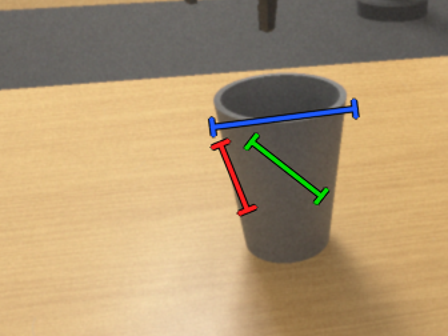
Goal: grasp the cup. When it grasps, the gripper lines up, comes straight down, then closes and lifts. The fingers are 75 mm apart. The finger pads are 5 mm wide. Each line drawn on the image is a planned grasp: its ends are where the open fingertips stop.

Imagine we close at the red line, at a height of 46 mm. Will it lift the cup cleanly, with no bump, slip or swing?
No
